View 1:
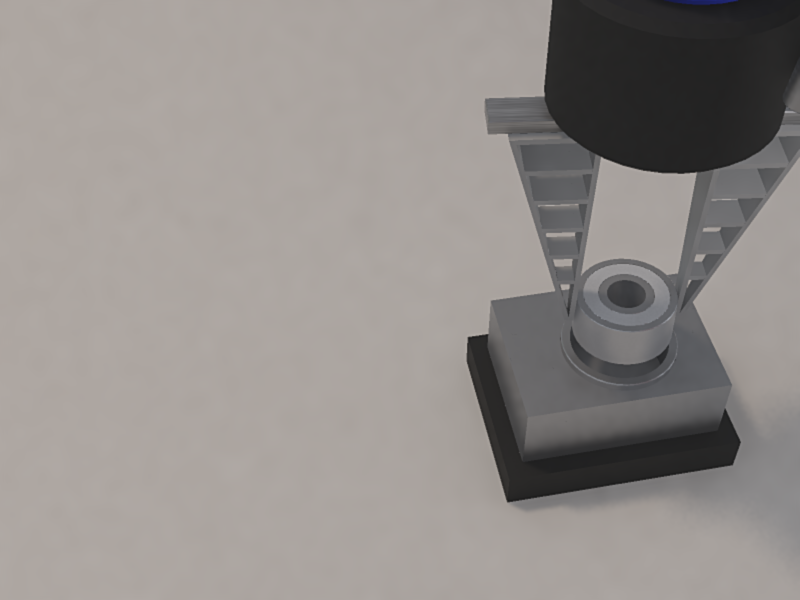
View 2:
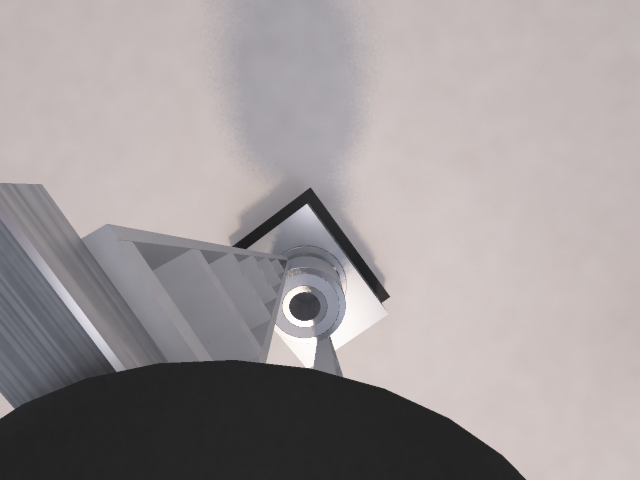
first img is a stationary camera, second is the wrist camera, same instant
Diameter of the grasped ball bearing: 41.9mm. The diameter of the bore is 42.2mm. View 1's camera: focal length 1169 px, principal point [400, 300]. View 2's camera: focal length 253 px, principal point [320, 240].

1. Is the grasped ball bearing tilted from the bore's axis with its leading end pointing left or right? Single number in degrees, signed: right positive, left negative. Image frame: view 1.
2
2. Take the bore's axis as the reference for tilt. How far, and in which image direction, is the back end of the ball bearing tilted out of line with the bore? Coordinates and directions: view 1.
2° to the left
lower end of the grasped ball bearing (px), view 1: [621, 326]
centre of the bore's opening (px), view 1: [619, 339]
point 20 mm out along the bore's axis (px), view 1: [625, 308]
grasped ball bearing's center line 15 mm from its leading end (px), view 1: [625, 302]
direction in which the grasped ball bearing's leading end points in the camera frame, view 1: [0.04, 0.69, 0.73]
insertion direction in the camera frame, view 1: [0.01, 0.67, 0.74]
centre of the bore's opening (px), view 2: [306, 285]
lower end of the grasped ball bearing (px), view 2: [306, 290]
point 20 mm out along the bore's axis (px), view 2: [305, 298]
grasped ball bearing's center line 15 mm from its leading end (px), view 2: [305, 302]
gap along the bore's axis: 8.5 mm
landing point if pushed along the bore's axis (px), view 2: [306, 285]
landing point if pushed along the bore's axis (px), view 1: [619, 339]
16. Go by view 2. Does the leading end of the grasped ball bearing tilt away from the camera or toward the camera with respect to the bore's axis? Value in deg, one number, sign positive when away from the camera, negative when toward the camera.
-2
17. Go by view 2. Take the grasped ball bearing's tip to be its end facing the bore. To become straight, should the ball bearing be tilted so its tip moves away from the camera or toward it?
It should be tilted so its tip moves away from the camera.
